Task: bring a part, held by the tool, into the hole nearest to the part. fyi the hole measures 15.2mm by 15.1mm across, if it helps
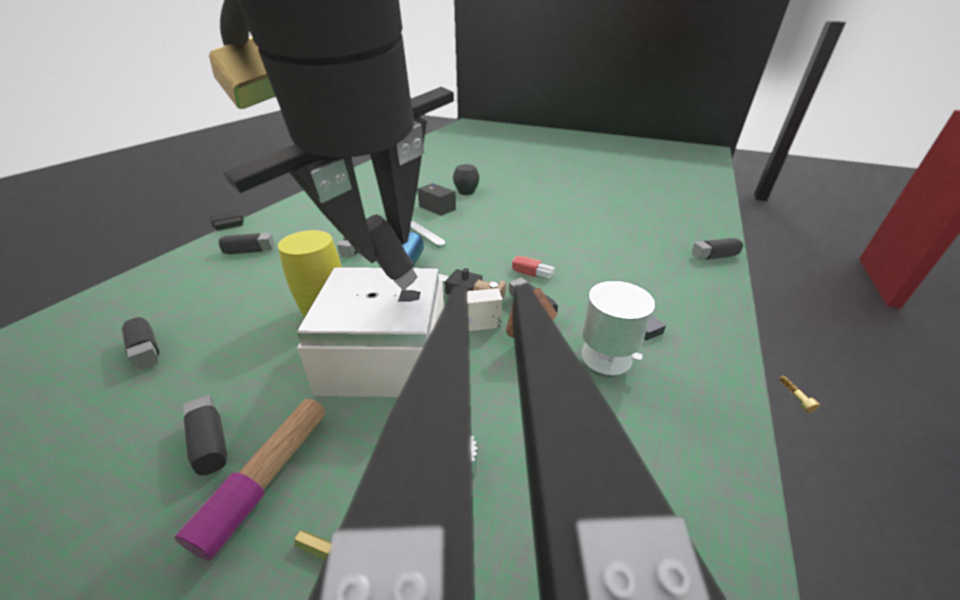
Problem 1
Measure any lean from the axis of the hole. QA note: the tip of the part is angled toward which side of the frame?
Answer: Right
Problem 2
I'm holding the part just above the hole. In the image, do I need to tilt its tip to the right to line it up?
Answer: No
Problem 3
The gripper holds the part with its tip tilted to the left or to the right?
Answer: The tip is tilted to the right.
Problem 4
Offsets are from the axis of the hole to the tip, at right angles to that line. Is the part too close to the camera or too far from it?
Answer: Too far
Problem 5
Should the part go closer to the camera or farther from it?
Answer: Closer
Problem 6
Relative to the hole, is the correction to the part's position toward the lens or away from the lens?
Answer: Toward the lens
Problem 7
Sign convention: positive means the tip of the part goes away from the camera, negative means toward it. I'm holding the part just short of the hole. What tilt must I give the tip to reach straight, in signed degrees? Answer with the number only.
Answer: -8.1
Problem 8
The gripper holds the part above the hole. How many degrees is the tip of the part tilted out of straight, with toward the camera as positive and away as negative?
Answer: -8.1°
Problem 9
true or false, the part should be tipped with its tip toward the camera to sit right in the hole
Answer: true
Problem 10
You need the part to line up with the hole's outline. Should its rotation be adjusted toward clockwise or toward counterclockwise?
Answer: It should be adjusted toward clockwise.
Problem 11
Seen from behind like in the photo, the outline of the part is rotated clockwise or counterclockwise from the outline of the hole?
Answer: counterclockwise
